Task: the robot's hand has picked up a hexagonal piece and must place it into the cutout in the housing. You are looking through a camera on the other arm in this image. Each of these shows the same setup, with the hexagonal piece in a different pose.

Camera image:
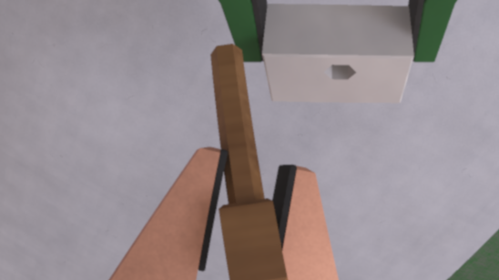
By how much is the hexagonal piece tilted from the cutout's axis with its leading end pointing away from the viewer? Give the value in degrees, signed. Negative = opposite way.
-0.4
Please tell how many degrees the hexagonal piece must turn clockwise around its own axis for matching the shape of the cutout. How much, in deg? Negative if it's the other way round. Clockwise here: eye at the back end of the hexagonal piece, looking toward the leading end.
-3.0
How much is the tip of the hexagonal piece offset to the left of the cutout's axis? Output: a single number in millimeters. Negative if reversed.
30.3
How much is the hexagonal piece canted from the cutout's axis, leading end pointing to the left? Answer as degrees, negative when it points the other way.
12.8

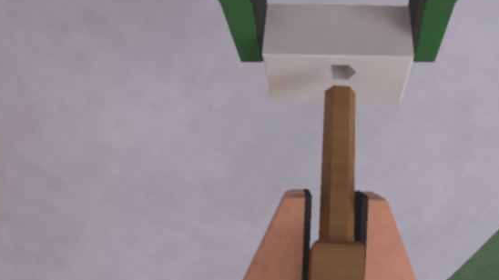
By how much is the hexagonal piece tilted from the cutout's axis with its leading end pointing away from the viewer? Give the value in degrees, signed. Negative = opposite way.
0.1
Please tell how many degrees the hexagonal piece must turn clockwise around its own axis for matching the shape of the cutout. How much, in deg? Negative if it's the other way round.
-5.9
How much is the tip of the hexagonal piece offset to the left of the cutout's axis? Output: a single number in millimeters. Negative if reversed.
0.0
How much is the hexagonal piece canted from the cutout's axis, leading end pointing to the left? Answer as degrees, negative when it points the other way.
-1.3

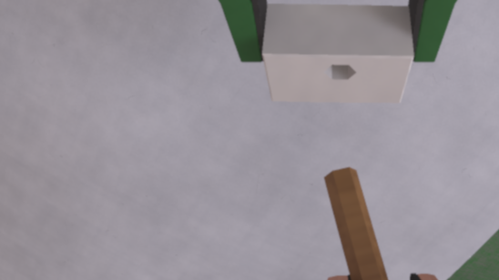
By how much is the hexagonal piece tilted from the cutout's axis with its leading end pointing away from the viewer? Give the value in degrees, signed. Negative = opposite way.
-0.2
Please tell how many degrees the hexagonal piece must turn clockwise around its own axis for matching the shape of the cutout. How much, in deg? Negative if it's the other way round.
-1.2
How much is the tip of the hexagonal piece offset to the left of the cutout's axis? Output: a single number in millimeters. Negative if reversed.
0.0
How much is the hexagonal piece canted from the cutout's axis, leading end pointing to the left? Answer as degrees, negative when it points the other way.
14.5

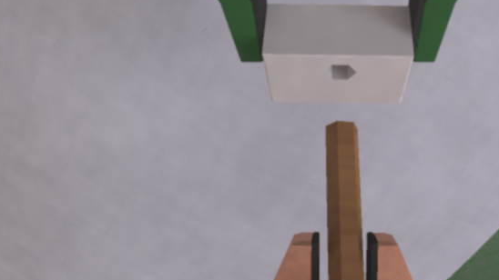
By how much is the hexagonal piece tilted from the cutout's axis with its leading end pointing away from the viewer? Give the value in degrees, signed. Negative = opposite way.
0.1
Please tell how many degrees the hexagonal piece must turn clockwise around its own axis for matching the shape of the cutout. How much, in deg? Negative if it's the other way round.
-13.0
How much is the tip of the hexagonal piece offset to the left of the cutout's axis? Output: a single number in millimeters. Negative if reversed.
-0.4
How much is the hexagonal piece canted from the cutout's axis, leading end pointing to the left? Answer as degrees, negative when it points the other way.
1.6

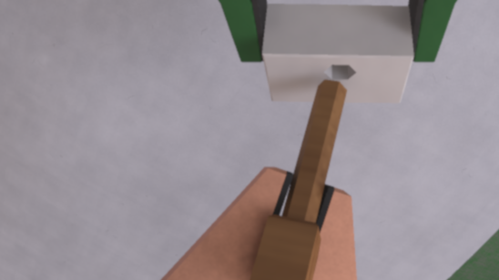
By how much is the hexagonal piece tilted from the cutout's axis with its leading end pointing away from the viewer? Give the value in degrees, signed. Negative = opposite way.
6.7
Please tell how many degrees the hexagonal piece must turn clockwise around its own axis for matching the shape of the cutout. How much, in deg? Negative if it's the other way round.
3.8
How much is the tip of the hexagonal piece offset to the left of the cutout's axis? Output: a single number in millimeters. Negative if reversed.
2.1
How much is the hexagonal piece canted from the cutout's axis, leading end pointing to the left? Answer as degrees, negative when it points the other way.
-11.3
